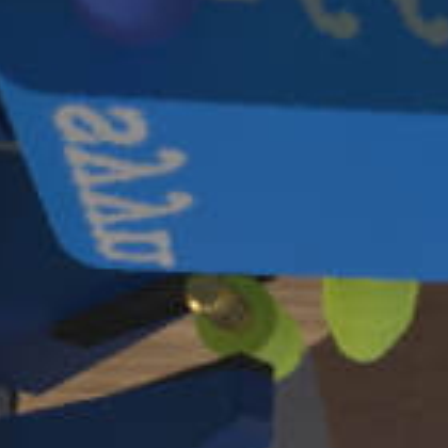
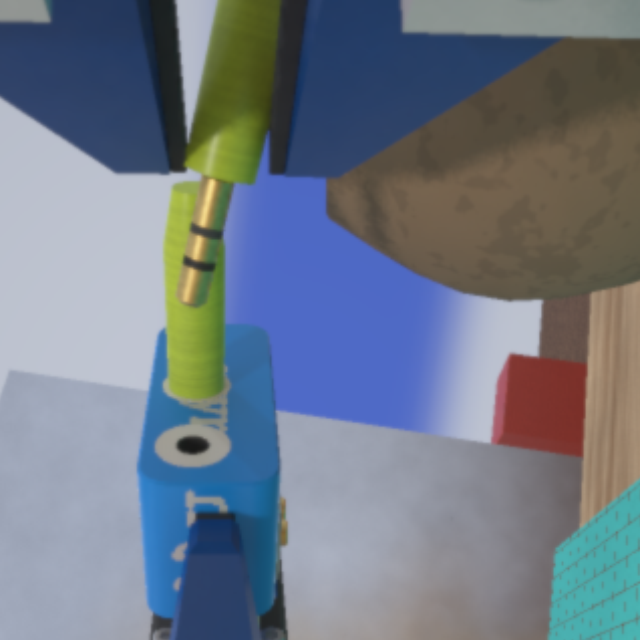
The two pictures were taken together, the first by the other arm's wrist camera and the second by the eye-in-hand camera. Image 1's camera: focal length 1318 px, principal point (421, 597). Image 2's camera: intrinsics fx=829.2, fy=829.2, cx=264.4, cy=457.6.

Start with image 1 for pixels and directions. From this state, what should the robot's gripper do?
Tilt the held part's rear end 10° to the left and 12° nearer to the camera, pivoting on its tip. Shift the held part 1.2 mm to the left. Then slide it straight in.
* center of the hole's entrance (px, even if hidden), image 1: (170, 183)
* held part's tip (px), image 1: (204, 290)
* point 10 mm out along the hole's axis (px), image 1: (182, 247)
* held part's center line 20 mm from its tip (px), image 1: (246, 326)
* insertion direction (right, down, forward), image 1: [0.10, -0.17, -0.98]
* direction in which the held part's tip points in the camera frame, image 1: [-0.04, 0.06, -1.00]
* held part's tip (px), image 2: (190, 303)
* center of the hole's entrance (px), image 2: (192, 445)
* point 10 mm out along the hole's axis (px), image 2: (191, 372)
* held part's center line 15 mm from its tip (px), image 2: (221, 163)
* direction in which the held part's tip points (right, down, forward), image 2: [-0.25, 0.86, 0.43]
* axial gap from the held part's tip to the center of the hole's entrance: 17.9 mm
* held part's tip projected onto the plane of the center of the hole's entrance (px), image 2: (193, 439)
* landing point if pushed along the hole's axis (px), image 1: (188, 184)

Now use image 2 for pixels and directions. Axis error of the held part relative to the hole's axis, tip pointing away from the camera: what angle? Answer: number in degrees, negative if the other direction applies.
-7
